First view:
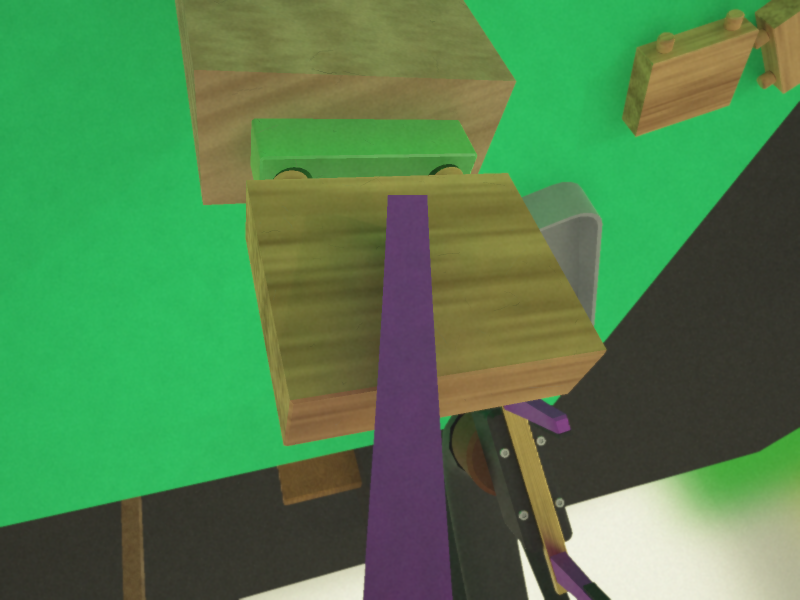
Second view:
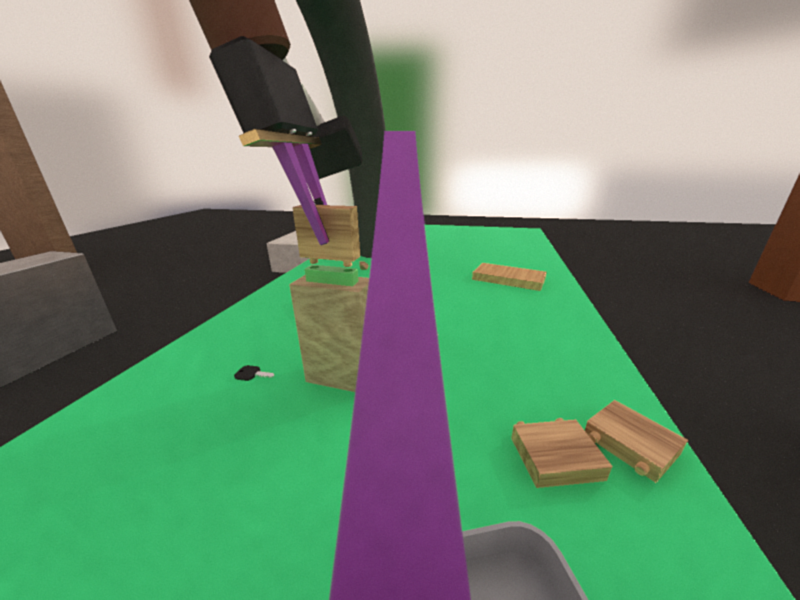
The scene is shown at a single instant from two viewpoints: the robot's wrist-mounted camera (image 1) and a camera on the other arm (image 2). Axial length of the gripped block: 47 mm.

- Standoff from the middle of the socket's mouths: 3 mm
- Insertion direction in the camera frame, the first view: [-0.29, -0.80, 0.53]
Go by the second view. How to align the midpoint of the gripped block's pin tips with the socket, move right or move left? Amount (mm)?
0 mm
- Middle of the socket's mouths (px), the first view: [371, 180]
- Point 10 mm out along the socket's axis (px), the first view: [385, 216]
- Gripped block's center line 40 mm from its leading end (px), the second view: [325, 215]
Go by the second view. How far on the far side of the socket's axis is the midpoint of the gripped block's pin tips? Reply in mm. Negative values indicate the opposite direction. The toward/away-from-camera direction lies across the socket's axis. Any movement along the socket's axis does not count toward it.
3
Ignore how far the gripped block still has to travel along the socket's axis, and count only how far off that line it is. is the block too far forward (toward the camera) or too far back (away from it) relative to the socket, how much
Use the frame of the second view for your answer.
too far back, 3 mm
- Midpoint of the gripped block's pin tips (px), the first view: [371, 180]
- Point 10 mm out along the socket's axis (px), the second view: [329, 257]
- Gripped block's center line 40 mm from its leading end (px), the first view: [437, 358]
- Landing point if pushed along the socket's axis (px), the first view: [367, 170]
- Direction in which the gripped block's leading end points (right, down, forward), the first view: [-0.29, -0.79, 0.54]
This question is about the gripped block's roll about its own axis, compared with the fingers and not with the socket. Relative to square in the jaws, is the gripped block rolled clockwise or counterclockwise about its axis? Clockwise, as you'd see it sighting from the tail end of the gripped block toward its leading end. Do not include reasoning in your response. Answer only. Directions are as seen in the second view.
Clockwise
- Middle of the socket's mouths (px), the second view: [330, 268]
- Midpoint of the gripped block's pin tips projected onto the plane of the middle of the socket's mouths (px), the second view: [331, 267]
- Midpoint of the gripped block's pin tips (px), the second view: [330, 264]
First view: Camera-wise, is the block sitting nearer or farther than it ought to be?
nearer
